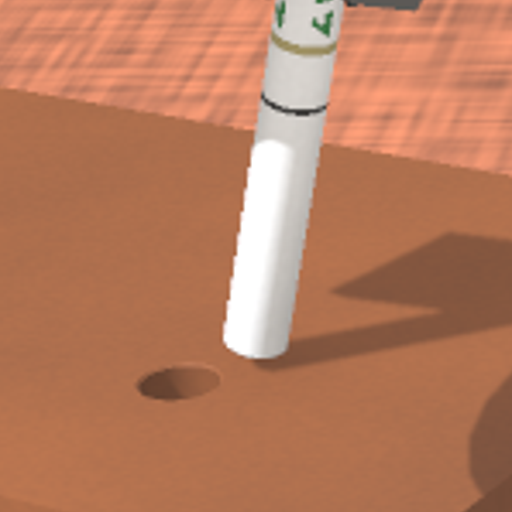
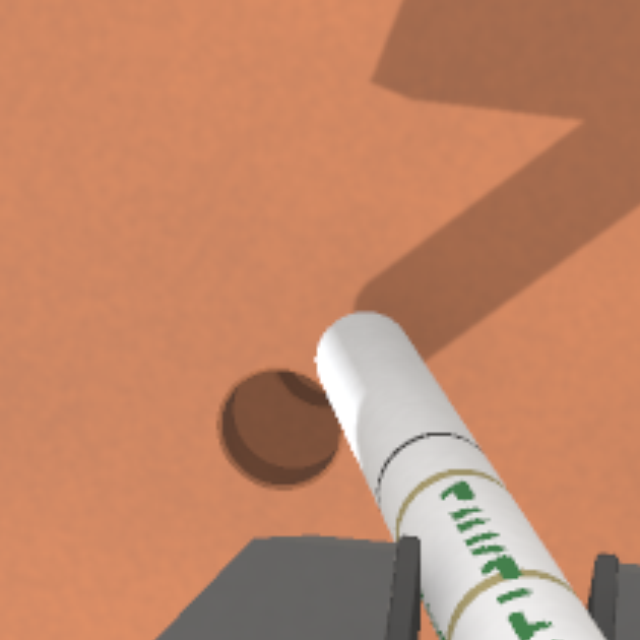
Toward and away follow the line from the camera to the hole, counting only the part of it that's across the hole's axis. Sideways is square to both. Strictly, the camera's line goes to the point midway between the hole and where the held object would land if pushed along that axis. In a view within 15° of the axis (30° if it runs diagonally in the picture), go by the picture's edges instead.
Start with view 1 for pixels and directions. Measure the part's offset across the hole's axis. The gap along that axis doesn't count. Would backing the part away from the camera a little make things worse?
Yes
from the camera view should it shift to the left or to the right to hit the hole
to the left
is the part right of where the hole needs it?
yes
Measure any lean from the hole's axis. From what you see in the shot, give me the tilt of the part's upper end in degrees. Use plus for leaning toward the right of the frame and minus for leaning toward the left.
13°
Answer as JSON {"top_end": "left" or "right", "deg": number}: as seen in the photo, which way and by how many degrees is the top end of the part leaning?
{"top_end": "right", "deg": 13}
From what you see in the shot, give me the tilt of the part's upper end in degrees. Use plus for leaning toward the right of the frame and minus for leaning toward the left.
13°
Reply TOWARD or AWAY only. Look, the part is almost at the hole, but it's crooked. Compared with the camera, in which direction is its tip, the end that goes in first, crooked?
AWAY
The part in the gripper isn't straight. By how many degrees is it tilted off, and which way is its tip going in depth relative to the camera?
8°, tip away from the camera
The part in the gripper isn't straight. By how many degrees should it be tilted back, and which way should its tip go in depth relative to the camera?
8°, tip toward the camera
